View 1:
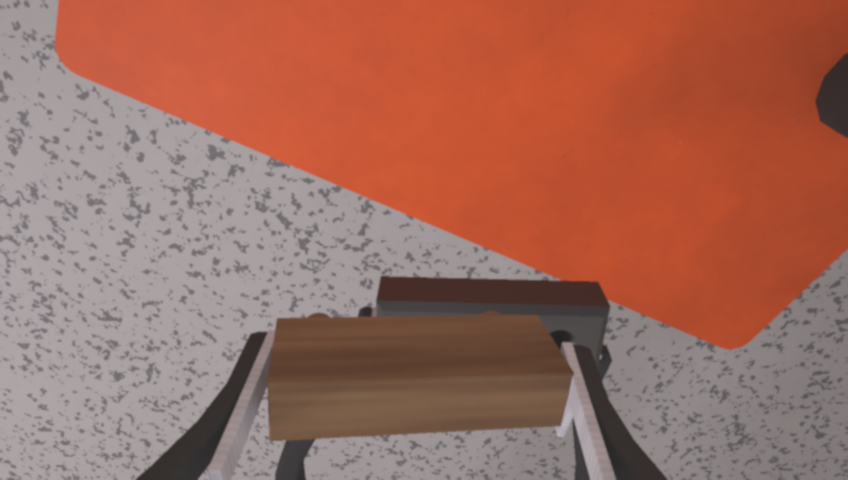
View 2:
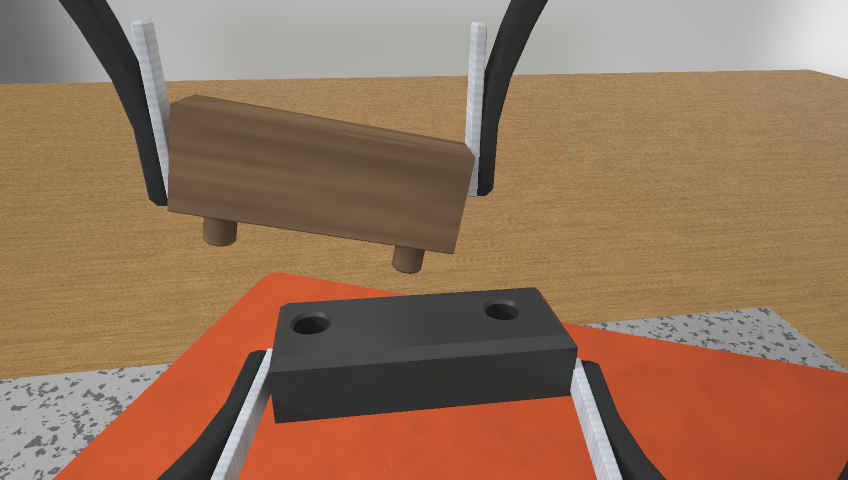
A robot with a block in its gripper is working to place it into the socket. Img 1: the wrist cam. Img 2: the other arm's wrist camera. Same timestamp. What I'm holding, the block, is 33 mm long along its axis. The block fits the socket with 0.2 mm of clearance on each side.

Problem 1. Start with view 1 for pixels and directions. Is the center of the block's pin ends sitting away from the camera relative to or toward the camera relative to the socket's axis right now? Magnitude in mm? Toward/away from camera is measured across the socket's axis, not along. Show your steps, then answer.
View 1: leading end at (406, 322), socket at (481, 340)
View 2: leading end at (314, 254), socket at (409, 315)
Let g be the gap along the axis, d the offset away from view 1's camera, and s the offset to the right in view 1
s ≈ -21.3 mm
In view 1 it looks -6.6 mm out along the axis: 0.61 g + 0.78 d + 0.08 s = -6.6
In view 2 it looks 15.1 mm out along the axis: 0.85 g - 0.53 d + 0.09 s = 15.1
Solving: g = 10.8 mm, d = -14.7 mm
So: Toward, 14.7 mm
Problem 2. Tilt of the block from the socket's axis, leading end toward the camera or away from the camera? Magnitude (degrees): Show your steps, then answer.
Leading end at (406, 322)
30 mm back along its center line: (423, 398)
If it were straight, that would be at (398, 403)
The difference has a component of 2.9 px toward the camera
At about 3.44 px/mm, that's 2.9 / 3.44 = 0.8 mm
Its rear end leans asin(0.8 / 30) = 2° that way, so its leading end points away from the camera
So: Away, 2 degrees
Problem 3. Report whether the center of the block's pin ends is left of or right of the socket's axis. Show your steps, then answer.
Leading end at (406, 322), socket at (481, 340)
Gap along the axis ≈ 10.9 mm
Pushed straight in, it lands at (408, 300)
Its miss has a component of 72.9 px left
Scale that way ≈ 3.42 px/mm
Offset = 72.9 / 3.42 = 21.3 mm
So: Left
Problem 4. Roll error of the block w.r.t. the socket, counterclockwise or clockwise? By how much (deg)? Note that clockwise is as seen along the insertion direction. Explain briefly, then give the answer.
Across its leading end, its midline runs from (304, 324) to (501, 321)
Matched to the socket, that would run from (304, 330) to (502, 314)
So it's rolled about 5° clockwise
So: Clockwise, 5 degrees
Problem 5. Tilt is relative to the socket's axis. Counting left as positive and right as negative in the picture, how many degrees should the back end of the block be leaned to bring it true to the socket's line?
11°
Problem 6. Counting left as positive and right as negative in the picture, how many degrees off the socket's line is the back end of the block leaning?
-11°
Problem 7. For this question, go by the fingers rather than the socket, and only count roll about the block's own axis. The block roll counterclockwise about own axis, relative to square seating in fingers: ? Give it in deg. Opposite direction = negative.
-3
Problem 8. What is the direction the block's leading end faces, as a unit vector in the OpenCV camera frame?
[-0.16, -0.42, 0.89]
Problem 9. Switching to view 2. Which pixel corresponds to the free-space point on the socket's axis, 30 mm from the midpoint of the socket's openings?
(409, 197)
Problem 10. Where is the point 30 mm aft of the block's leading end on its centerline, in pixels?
(330, 136)
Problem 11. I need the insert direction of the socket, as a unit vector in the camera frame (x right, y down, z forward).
[-0.01, 0.91, 0.41]
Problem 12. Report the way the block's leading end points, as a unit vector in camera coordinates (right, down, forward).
[-0.19, 0.92, 0.34]
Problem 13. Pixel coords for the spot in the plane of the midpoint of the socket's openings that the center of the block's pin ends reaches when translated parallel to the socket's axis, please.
(317, 293)
